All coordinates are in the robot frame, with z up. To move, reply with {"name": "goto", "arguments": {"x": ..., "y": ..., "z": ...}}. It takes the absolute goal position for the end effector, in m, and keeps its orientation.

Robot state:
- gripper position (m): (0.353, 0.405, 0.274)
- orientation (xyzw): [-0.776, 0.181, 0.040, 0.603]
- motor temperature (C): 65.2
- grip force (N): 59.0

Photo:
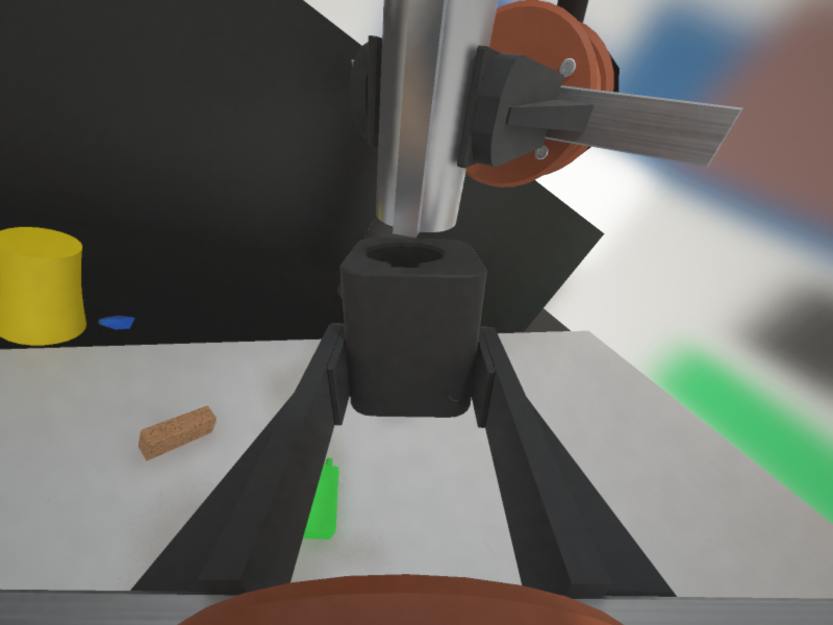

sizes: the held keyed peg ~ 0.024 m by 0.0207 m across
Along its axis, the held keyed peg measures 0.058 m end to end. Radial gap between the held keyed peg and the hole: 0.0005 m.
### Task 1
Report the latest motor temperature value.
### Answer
65.2 C
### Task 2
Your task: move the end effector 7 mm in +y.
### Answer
{"name": "goto", "arguments": {"x": 0.353, "y": 0.412, "z": 0.274}}
